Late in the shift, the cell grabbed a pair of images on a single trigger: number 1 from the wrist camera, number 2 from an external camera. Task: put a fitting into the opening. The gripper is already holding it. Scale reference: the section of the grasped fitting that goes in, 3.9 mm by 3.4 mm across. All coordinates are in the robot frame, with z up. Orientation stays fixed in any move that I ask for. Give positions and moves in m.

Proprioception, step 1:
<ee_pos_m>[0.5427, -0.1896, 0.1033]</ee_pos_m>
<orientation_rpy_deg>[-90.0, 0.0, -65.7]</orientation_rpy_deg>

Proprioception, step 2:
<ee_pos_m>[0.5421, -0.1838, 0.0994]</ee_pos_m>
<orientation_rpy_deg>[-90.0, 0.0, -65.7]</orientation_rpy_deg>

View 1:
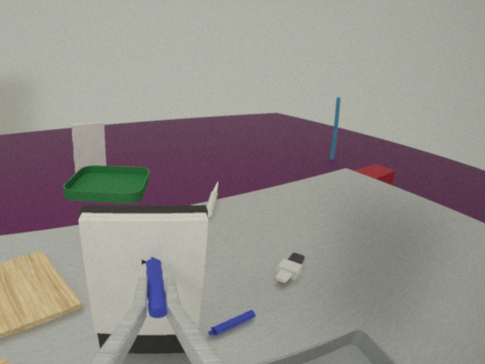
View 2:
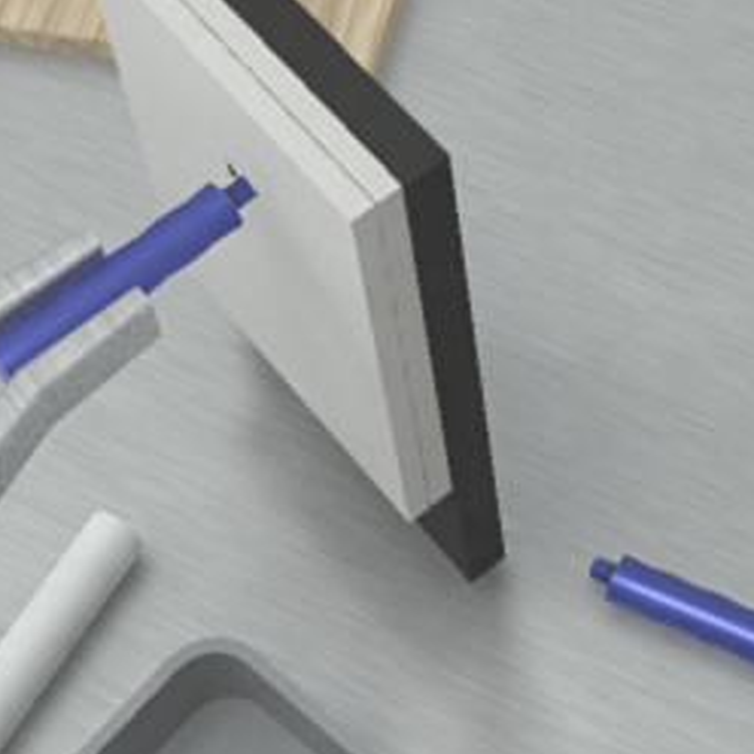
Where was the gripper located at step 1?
[0.5427, -0.1896, 0.1033]

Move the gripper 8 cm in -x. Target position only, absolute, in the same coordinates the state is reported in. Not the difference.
[0.4621, -0.1838, 0.0994]
